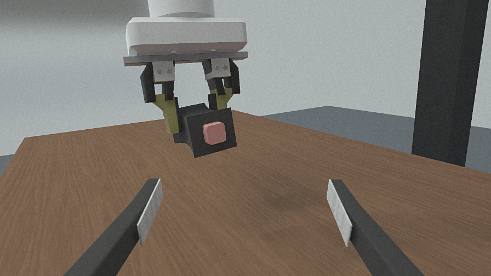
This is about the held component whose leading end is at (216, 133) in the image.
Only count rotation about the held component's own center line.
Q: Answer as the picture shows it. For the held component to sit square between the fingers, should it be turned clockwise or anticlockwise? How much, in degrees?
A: clockwise, 5.1°
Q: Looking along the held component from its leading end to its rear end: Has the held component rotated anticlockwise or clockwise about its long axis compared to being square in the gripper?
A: anticlockwise
